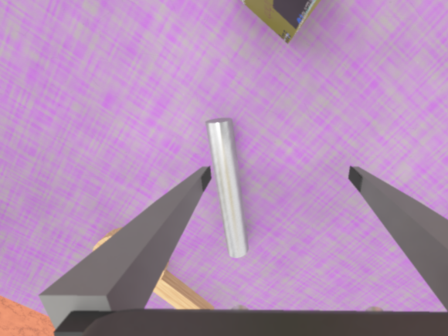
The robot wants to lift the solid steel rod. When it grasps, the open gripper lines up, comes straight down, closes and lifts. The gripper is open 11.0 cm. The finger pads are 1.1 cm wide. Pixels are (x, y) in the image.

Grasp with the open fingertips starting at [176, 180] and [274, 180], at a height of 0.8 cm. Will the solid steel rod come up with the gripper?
Yes.
